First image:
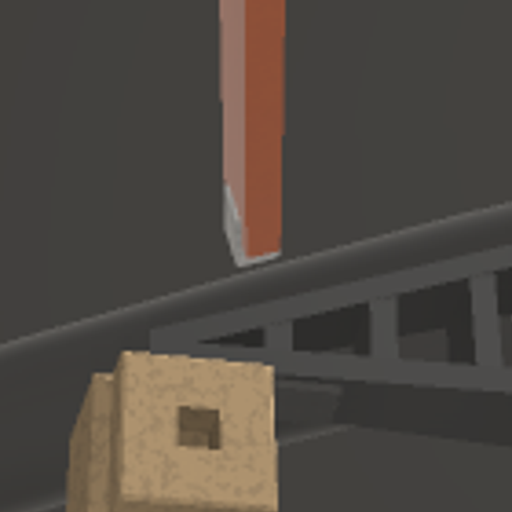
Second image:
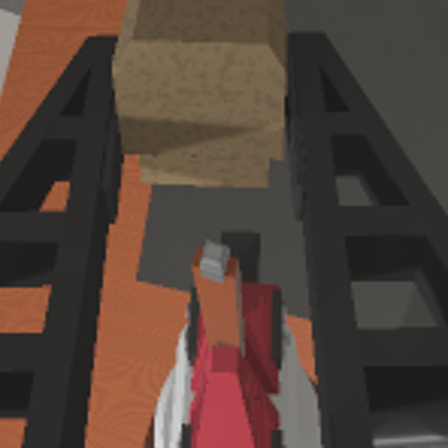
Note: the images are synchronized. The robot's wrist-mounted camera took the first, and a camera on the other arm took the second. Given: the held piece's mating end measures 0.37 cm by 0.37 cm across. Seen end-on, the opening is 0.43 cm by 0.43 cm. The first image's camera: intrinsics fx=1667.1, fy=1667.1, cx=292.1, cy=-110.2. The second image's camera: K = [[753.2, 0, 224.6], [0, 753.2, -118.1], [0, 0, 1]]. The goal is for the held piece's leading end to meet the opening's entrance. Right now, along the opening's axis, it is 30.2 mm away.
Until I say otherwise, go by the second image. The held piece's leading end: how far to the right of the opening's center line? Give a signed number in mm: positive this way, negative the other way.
0

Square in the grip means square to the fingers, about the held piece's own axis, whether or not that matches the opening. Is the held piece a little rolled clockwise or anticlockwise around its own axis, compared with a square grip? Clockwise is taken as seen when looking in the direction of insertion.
anticlockwise

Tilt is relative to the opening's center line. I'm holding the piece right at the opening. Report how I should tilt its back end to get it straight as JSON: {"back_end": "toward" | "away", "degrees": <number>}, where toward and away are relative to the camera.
{"back_end": "toward", "degrees": 14}

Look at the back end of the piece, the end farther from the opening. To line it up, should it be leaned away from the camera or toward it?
Toward it

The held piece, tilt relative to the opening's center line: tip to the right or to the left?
left

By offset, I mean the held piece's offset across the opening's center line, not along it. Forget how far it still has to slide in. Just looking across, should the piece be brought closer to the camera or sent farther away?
closer

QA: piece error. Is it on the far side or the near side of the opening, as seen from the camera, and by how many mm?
Far side, 2 mm

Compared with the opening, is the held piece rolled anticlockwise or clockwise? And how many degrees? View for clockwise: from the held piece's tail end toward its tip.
14 degrees anticlockwise
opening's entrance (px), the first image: [199, 427]
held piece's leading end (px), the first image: [251, 251]
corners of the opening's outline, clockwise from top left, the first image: [177, 405], [220, 409], [220, 450], [177, 446]
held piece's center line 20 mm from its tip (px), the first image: [251, 106]
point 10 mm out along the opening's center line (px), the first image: [223, 375]
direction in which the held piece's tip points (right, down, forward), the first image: [-0.02, 0.71, 0.70]
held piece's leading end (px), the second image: [213, 252]
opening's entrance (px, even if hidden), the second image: [209, 136]
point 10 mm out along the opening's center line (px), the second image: [210, 183]
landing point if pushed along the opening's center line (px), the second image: [209, 121]
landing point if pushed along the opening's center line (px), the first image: [175, 424]

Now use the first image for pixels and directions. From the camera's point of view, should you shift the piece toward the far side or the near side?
The far side

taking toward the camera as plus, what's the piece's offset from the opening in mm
+1 mm
